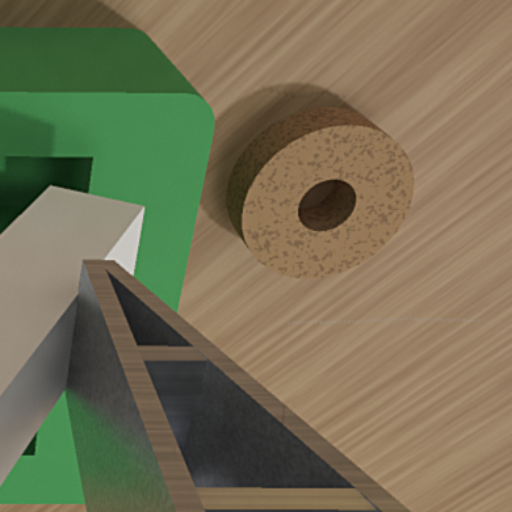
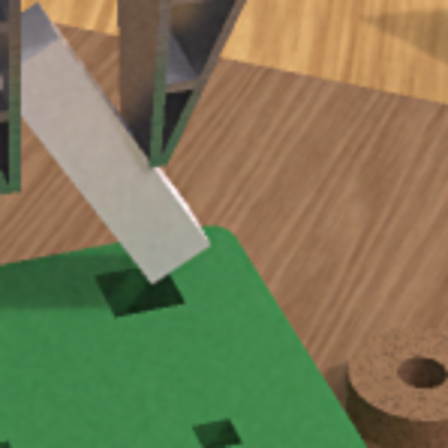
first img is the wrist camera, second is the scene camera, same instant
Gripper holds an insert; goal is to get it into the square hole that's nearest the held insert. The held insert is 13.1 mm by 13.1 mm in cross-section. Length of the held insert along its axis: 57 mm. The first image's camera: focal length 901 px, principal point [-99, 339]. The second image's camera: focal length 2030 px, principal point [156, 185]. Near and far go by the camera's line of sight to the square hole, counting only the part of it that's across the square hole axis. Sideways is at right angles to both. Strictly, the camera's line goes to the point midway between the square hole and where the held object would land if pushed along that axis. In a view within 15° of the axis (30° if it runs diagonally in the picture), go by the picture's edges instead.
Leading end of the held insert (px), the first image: [90, 239]
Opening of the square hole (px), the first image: [39, 202]
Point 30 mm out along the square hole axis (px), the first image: [72, 308]
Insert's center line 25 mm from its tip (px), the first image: [18, 327]
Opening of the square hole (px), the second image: [139, 289]
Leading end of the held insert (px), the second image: [170, 244]
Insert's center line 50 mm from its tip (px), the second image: [37, 69]
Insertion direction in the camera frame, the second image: [0.00, 0.83, 0.56]
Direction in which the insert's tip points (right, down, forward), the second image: [0.46, 0.63, 0.63]
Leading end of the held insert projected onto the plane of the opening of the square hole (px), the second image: [170, 286]
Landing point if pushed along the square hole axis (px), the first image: [78, 208]
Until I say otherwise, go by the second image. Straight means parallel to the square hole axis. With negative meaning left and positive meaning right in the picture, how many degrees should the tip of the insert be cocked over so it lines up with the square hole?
-27.2°
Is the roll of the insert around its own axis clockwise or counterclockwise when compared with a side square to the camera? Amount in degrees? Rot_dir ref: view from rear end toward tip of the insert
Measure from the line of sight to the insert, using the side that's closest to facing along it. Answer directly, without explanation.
Clockwise, 4.9°
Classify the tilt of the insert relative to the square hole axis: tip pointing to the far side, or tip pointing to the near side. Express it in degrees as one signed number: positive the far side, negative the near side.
11.0
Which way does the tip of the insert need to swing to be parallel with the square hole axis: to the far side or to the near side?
Near side
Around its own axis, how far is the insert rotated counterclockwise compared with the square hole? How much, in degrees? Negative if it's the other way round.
0.0
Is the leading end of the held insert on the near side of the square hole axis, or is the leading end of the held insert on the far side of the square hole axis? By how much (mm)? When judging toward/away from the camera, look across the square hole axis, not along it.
Far side, 0.8 mm
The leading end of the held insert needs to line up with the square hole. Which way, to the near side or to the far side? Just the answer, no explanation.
Near side
